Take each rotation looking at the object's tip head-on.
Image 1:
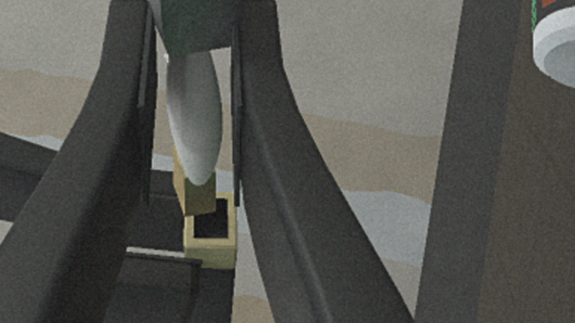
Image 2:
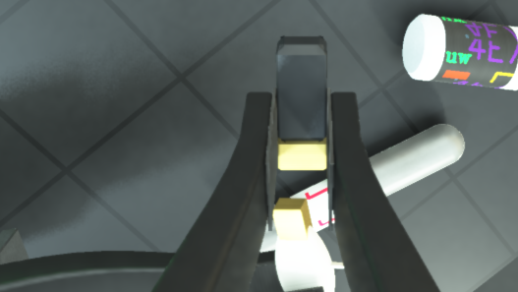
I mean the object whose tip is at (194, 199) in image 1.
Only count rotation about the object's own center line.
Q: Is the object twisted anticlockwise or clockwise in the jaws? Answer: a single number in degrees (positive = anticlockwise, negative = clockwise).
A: -16
